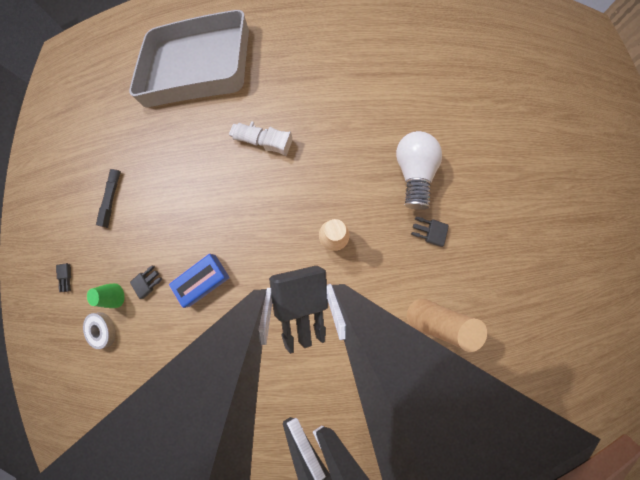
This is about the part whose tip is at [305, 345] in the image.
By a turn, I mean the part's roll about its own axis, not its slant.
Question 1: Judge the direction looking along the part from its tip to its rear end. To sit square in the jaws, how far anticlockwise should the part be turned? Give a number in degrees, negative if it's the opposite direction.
24
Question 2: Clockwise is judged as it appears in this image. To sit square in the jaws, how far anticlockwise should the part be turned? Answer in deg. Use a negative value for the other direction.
-24
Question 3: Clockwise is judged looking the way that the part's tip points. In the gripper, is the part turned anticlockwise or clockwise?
Anticlockwise
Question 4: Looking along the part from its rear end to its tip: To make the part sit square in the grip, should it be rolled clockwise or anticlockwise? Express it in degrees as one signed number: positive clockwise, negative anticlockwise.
24
